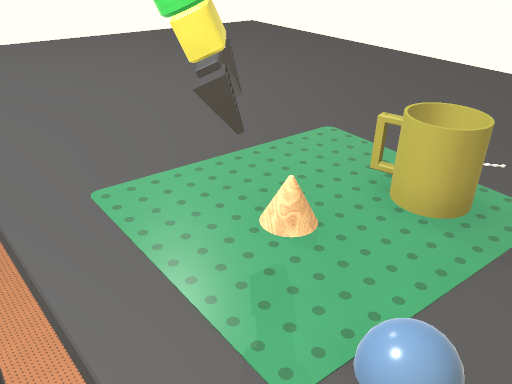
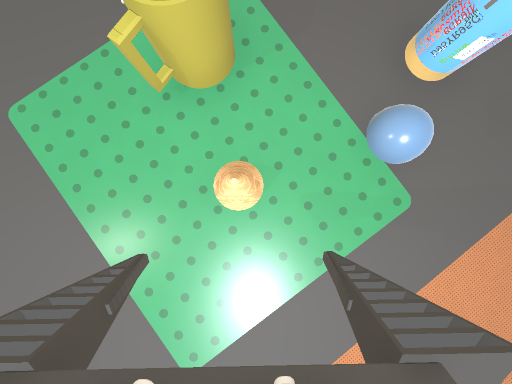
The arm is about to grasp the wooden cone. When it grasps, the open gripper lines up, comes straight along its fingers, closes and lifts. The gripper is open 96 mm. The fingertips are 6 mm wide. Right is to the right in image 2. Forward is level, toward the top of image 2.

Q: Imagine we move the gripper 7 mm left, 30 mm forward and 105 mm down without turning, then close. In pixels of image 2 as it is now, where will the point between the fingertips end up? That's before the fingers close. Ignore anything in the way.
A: (239, 201)

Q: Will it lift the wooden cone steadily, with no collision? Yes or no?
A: No
